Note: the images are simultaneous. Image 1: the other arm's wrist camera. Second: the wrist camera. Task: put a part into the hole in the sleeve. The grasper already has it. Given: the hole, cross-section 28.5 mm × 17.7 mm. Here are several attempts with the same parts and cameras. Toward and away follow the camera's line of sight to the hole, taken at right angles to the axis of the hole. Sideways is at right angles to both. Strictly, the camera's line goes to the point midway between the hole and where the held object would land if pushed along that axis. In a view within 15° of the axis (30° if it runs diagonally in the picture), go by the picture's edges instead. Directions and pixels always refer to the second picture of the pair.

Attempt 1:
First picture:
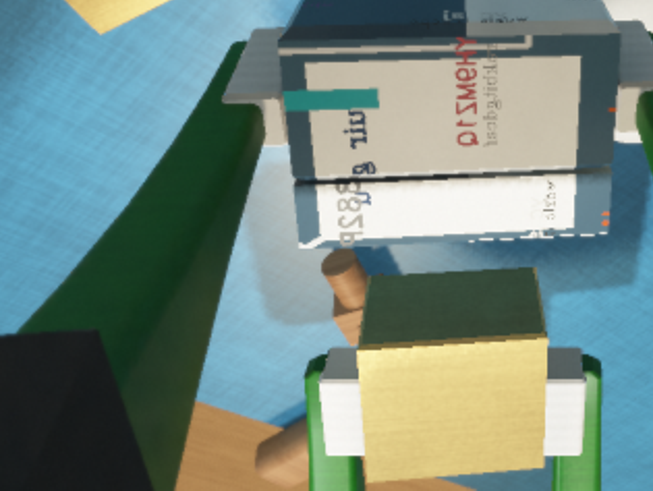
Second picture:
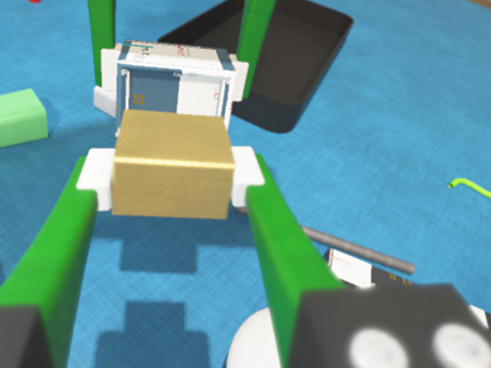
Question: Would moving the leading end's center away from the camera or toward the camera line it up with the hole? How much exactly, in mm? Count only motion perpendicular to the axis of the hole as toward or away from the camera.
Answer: toward, 0.4 mm
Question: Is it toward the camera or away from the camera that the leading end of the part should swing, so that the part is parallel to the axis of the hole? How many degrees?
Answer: 0°
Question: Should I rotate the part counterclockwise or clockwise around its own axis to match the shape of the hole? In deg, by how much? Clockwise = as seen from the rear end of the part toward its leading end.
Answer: 0°
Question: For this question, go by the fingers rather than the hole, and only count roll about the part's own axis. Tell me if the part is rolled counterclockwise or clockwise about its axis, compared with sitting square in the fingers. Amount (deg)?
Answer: clockwise, 5°
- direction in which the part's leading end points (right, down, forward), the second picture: [-0.09, -0.46, 0.88]

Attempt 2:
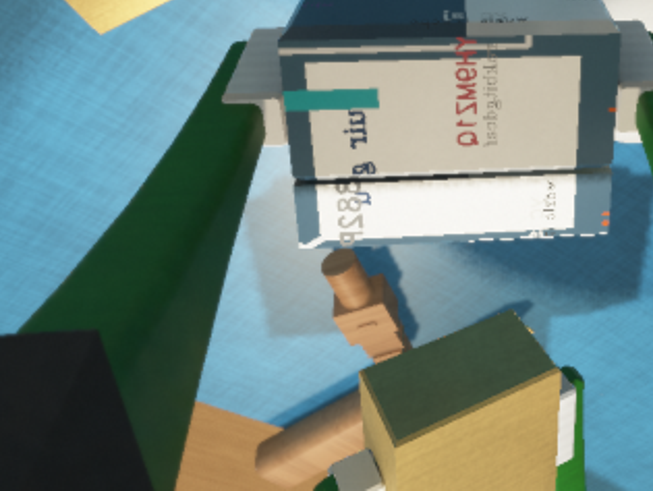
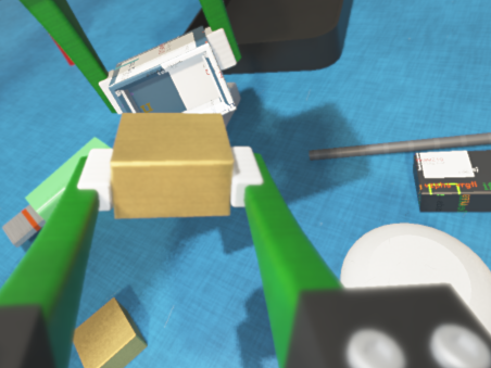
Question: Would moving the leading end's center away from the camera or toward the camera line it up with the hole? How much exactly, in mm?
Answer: away, 1.4 mm
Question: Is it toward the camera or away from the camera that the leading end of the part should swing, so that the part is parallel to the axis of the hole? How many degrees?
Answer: 0°
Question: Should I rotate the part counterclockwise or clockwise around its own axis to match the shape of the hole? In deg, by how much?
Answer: counterclockwise, 25°
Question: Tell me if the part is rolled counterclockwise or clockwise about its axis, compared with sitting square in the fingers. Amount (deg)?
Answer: 0°
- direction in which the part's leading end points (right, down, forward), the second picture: [-0.09, -0.47, 0.88]

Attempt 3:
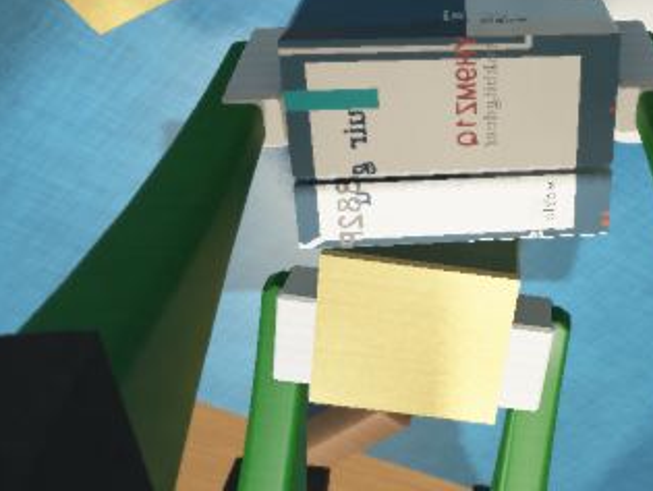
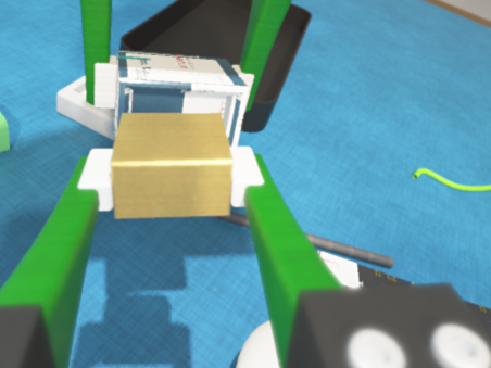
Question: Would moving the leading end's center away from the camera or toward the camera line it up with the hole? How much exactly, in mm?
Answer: away, 1.4 mm
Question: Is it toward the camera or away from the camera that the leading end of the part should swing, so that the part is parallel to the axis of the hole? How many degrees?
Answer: toward, 3°
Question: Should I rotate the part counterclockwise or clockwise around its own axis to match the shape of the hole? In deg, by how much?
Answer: clockwise, 6°
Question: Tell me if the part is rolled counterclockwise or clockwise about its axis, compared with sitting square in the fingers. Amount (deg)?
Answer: 0°
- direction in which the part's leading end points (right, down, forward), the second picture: [-0.09, -0.46, 0.88]

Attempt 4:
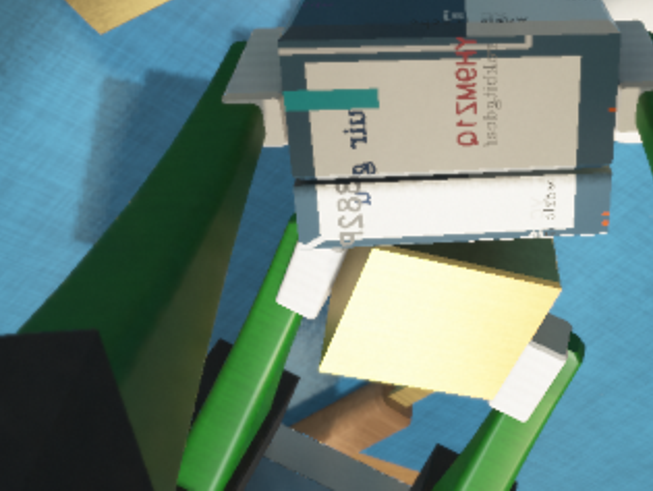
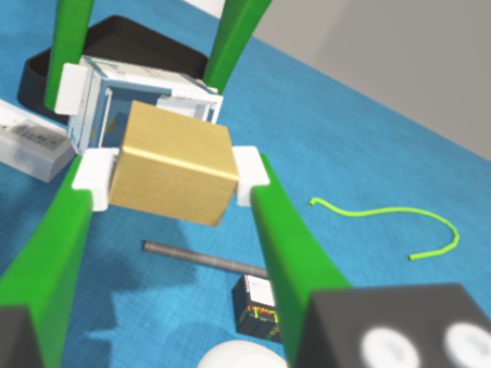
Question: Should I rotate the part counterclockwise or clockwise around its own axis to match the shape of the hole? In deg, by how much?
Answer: counterclockwise, 2°
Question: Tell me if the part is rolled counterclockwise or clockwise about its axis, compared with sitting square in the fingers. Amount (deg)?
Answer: clockwise, 18°
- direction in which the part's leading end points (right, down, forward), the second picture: [-0.09, -0.46, 0.88]

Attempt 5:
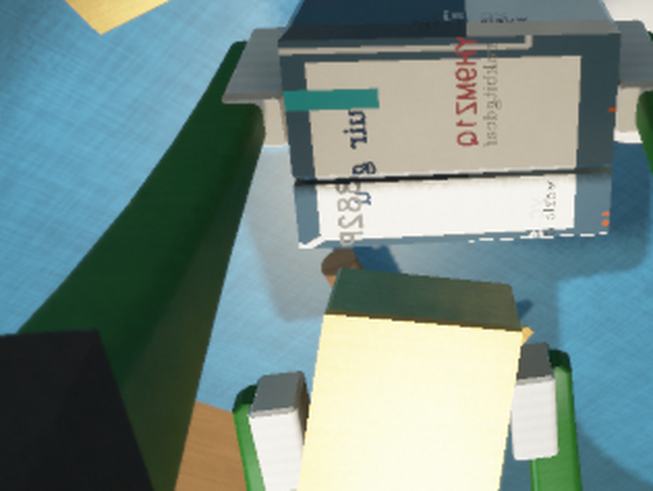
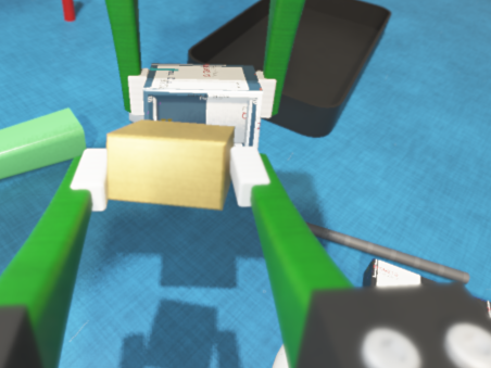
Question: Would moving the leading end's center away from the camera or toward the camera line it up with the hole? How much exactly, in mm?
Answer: away, 1.9 mm
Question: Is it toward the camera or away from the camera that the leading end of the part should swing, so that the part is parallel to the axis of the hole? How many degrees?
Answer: toward, 18°
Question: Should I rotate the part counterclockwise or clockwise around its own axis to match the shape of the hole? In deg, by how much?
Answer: 0°
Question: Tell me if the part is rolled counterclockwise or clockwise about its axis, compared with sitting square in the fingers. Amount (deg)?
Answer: clockwise, 3°
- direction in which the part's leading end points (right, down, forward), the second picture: [0.13, -0.17, 0.98]
